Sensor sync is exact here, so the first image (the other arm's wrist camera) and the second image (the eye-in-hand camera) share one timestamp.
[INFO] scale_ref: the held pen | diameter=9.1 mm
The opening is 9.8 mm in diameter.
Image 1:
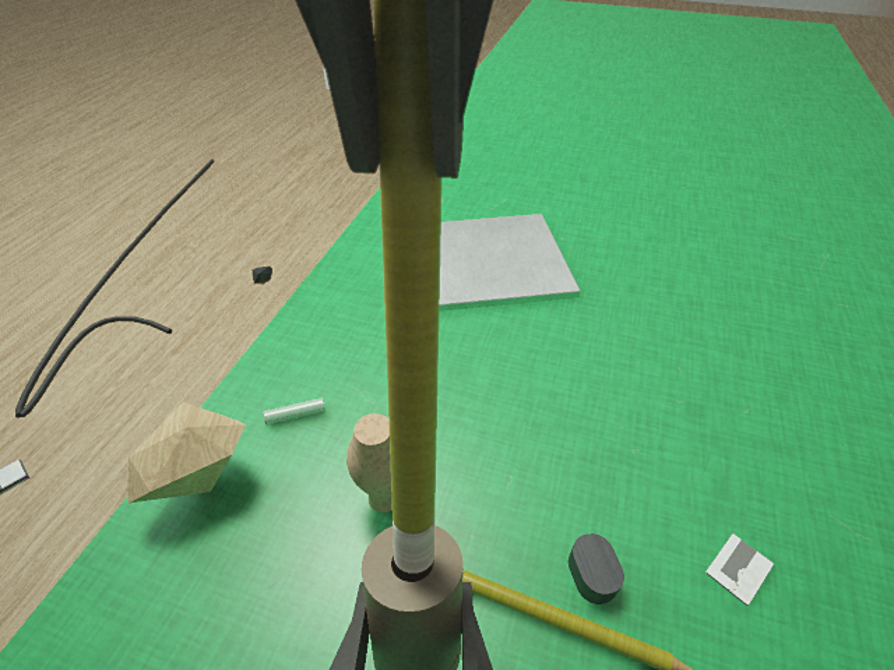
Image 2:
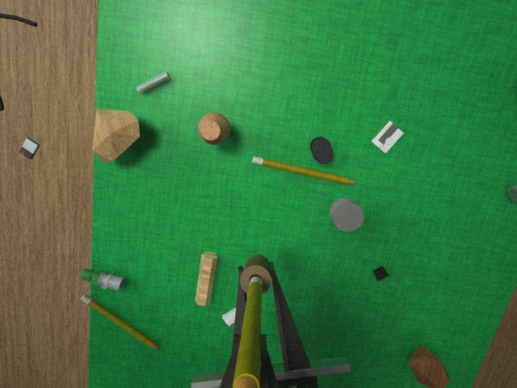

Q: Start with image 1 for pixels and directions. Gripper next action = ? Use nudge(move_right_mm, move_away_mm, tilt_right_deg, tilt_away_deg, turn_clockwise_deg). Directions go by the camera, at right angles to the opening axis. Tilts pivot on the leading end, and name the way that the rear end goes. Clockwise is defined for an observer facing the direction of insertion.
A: nudge(-0.4, 0.4, -2, -1, 0)
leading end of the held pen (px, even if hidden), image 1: (414, 558)
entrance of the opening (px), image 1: (412, 562)
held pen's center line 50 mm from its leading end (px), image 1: (412, 377)
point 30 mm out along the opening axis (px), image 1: (407, 467)
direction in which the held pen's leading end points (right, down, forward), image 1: [-0.03, 0.86, 0.50]
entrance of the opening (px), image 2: (255, 280)
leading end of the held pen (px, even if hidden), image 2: (256, 282)
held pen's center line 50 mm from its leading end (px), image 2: (253, 306)
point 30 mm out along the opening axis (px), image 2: (253, 294)
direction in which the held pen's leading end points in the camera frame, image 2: [0.02, 0.00, 1.00]
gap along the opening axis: 2.1 mm
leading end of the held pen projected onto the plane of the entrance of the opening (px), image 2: (256, 281)
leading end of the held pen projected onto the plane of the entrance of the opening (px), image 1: (414, 564)
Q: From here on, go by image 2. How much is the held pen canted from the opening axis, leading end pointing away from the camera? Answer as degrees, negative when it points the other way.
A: +1
